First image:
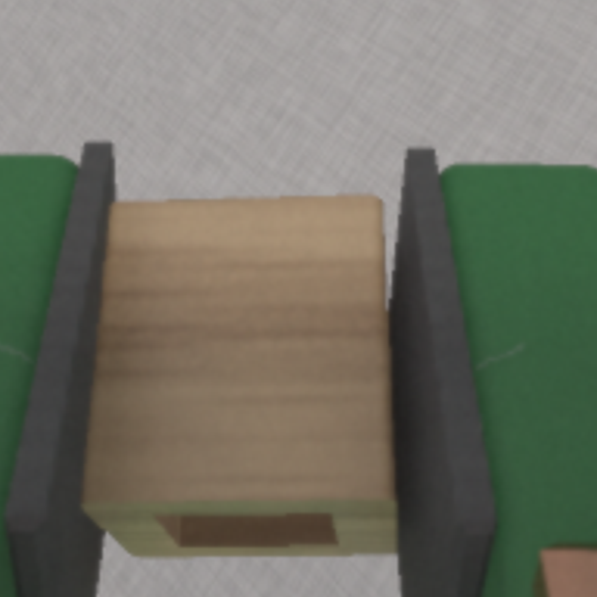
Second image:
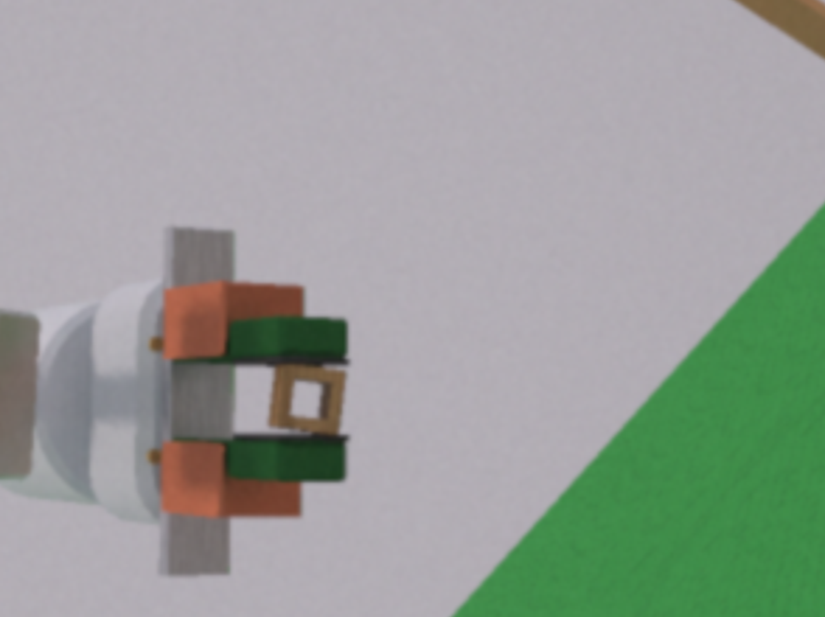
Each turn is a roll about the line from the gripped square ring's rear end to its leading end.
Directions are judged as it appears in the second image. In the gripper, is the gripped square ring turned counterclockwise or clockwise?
Clockwise
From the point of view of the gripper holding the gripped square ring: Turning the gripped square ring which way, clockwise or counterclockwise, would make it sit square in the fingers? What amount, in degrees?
Clockwise, 6°
